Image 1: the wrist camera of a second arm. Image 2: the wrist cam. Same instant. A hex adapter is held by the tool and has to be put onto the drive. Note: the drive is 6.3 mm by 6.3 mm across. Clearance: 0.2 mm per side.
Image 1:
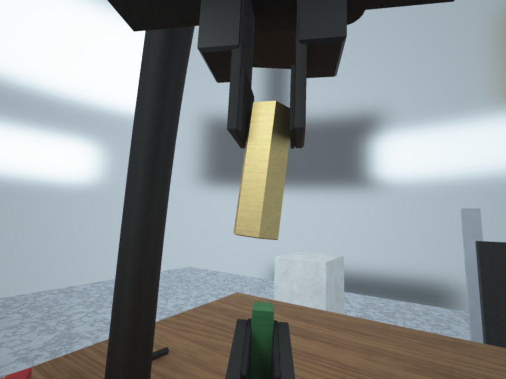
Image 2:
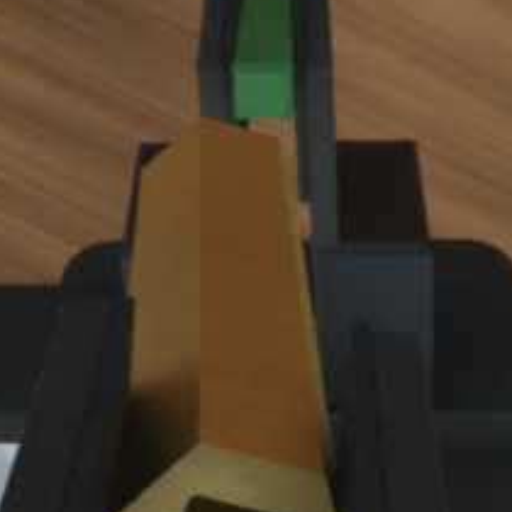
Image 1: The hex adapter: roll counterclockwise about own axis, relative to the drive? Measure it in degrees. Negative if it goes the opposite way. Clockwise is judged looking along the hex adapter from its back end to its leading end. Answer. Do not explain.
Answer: -19
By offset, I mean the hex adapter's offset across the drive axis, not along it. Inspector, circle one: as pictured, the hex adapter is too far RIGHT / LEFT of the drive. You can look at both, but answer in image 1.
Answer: Left
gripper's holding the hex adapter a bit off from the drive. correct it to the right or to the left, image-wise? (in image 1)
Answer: to the right
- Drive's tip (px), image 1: [263, 304]
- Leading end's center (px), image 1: [254, 236]
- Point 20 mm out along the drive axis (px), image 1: [265, 236]
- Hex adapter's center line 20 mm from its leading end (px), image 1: [262, 173]
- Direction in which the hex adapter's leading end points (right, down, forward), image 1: [-0.13, 0.98, -0.13]
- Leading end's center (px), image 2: [219, 189]
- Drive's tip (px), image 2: [263, 94]
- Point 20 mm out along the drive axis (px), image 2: [256, 190]
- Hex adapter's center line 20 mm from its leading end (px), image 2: [223, 326]
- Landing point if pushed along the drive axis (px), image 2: [231, 95]
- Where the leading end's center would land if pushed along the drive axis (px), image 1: [251, 303]
